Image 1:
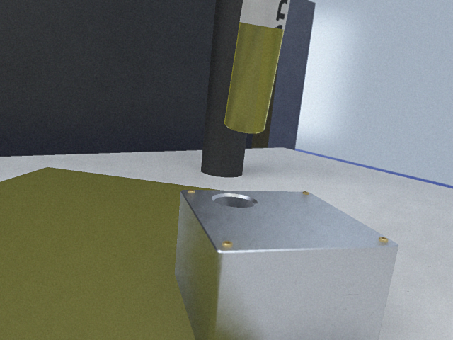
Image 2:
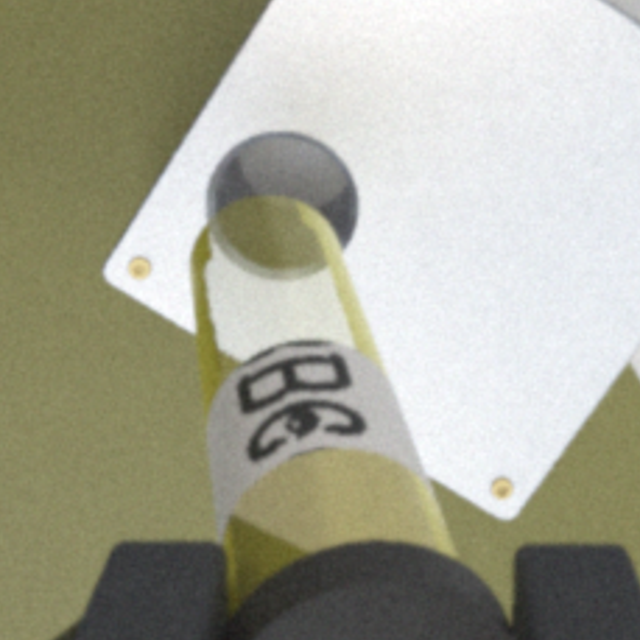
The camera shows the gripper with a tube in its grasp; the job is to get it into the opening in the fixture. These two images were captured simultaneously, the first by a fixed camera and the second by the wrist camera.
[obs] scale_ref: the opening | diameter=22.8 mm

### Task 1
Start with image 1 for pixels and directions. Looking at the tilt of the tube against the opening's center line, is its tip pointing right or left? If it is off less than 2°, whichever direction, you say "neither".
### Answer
Left
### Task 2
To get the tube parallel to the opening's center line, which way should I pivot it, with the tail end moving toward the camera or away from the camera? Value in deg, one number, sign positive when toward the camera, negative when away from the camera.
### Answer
-10
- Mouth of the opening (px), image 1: x=234, y=200
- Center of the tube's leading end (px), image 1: x=244, y=127
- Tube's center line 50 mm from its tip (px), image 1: x=261, y=28
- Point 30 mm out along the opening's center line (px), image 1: x=240, y=146
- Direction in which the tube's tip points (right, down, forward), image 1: [-0.15, 0.91, 0.39]
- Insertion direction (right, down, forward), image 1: [-0.10, 0.97, 0.22]
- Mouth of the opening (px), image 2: x=282, y=206
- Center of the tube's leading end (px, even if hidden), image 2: x=265, y=265
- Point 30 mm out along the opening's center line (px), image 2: x=268, y=252
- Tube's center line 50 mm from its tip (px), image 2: x=304, y=424
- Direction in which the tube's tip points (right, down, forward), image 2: [-0.18, -0.35, 0.92]
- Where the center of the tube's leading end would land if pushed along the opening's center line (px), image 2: x=284, y=201
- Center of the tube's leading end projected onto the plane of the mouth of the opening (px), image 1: x=236, y=200
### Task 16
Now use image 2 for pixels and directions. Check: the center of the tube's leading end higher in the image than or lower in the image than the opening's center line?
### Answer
Higher
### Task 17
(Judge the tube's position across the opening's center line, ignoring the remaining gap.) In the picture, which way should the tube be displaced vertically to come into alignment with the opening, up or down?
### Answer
Down
